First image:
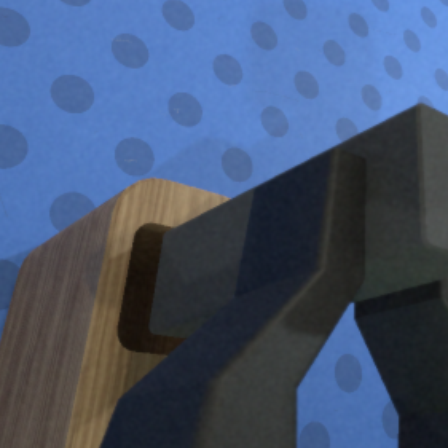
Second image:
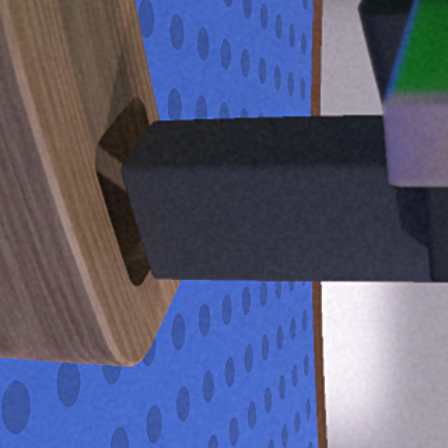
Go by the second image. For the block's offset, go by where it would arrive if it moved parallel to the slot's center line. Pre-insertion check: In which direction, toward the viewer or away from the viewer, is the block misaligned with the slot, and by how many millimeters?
Toward the viewer, 1.5 mm
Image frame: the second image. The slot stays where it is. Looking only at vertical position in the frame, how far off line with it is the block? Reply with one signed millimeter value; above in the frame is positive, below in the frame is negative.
-1.4 mm
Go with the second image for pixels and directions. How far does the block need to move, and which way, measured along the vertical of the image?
1.4 mm toward the top
